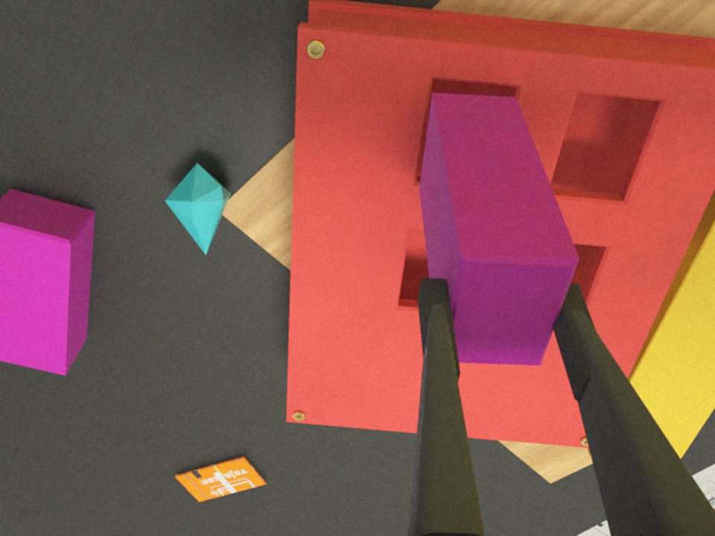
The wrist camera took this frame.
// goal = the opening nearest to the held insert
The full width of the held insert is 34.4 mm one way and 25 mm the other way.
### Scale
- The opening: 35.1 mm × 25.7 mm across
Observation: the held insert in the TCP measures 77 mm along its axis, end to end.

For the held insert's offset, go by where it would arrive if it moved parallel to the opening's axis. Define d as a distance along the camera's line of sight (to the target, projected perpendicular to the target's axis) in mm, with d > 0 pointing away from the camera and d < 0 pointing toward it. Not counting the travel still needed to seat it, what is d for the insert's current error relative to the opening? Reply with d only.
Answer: 1.0

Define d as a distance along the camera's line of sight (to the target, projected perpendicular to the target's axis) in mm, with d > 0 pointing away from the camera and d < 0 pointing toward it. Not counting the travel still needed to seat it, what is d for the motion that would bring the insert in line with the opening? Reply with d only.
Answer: -1.0

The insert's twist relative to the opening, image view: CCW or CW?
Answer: CCW

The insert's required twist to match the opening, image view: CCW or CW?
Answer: CW

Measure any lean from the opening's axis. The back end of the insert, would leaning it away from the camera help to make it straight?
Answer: No

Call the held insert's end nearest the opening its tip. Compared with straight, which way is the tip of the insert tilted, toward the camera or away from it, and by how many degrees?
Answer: Toward the camera, 6°

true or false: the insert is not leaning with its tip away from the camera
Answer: true
